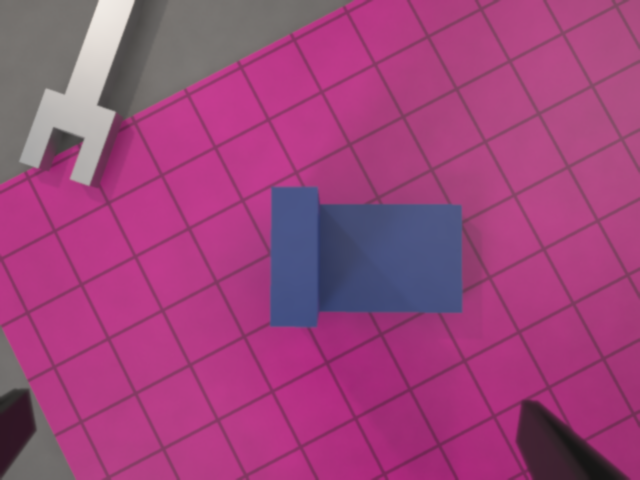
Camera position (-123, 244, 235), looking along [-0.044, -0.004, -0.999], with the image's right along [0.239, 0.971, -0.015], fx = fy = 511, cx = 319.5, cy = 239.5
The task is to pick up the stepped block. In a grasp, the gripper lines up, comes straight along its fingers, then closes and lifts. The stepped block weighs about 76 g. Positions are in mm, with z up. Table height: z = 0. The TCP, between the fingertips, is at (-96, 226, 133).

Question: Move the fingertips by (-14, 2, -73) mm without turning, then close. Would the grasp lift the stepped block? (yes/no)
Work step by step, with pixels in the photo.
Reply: Open fingertips: (152, 305) and (433, 311)
Their height above the table: 61 mm
Way in: clear.
The fingers overlap it by 5 mm from their tips.
Width at the pads: 15 mm
Once gripped, the pads press on it head-on.
Weight: about 76 g
Center of mass: (340, 257)
The pads can hold that.
Answer: yes

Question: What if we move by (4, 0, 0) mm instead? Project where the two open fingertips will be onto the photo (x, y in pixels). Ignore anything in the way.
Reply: (37, 428) and (523, 439)

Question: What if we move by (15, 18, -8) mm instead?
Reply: (150, 450) and (605, 461)

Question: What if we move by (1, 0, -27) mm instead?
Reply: (94, 381) and (479, 389)

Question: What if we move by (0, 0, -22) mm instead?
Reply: (85, 383) and (484, 392)

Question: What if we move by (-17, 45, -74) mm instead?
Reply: (272, 267) and (552, 272)

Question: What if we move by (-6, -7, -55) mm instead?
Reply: (111, 343) and (424, 349)
